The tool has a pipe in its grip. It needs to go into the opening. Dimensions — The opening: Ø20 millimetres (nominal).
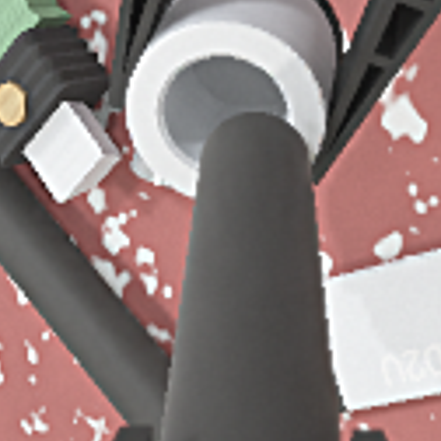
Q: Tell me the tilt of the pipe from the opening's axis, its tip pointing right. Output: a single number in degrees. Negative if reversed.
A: -4

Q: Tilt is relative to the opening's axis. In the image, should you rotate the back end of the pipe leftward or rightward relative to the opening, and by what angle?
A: Leftward, 4°

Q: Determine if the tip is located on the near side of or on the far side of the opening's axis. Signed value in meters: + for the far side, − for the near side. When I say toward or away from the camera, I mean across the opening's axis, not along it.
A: 0.0050

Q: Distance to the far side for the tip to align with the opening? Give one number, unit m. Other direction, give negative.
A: -0.0050

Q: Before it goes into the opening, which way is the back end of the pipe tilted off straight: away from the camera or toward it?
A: The back end is tilted 9° toward the camera.

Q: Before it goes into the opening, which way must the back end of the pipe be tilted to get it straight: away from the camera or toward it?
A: The back end must be tilted 9° away from the camera.

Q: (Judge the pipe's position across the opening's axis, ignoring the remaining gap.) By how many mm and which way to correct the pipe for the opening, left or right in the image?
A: 6.8 mm left

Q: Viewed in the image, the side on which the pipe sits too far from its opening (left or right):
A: Right

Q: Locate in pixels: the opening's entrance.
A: (224, 116)

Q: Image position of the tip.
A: (255, 164)

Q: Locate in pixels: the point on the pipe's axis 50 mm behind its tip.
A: (253, 301)

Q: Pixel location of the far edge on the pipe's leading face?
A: (240, 215)

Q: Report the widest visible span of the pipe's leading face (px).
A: 111 px

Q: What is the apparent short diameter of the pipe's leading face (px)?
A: 104 px

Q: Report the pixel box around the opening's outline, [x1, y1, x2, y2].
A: [162, 58, 287, 173]

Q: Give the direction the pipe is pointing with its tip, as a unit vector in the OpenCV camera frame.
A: [0.00, -0.26, 0.97]

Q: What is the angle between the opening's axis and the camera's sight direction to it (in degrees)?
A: 26°

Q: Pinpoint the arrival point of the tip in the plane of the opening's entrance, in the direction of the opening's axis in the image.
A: (257, 156)

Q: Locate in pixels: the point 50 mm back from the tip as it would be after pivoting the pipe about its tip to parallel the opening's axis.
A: (205, 350)

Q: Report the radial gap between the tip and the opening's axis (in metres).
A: 0.0084 m
